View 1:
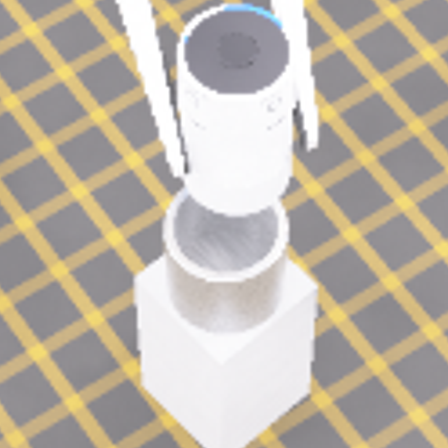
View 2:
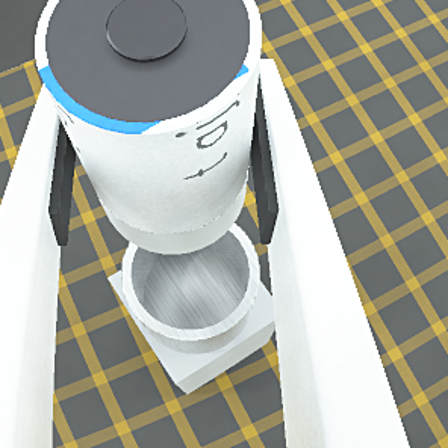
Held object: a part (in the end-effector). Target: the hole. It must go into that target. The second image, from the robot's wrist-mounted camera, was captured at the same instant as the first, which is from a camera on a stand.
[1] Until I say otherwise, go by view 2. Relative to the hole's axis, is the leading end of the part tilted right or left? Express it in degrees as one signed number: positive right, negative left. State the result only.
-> -0.1

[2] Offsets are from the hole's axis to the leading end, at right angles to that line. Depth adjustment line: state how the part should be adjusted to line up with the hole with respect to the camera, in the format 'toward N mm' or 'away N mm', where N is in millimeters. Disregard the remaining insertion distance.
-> toward 9 mm
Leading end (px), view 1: [236, 169]
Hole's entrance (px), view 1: [225, 226]
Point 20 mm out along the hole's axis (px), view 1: [225, 194]
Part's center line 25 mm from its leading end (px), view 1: [236, 123]
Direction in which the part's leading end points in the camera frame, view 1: [0.00, 0.48, 0.88]
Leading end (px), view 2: [173, 185]
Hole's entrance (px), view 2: [190, 271]
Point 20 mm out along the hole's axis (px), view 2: [186, 254]
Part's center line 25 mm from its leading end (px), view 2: [164, 138]
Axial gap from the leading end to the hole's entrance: 48 mm
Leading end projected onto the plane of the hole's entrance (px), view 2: [184, 243]
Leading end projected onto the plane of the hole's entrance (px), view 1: [235, 248]

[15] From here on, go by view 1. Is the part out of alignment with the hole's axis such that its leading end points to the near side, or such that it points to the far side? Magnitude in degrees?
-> 0.2° to the near side
